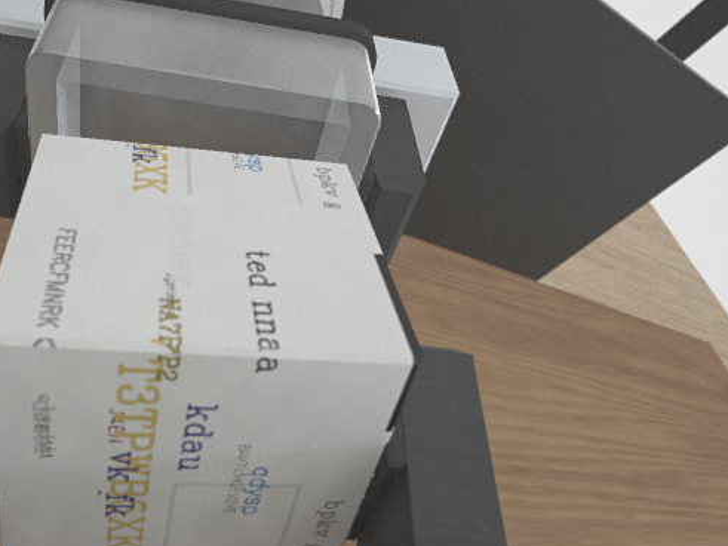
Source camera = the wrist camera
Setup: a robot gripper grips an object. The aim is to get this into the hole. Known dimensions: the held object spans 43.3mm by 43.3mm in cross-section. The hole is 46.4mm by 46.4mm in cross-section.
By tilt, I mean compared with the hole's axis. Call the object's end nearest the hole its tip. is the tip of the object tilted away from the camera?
yes

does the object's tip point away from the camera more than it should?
yes

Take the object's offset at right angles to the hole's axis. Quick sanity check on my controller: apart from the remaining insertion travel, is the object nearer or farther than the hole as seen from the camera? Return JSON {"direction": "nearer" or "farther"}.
{"direction": "nearer"}

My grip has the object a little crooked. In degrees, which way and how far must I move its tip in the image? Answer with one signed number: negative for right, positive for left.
-5°

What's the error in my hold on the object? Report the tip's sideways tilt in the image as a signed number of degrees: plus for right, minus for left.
-5°
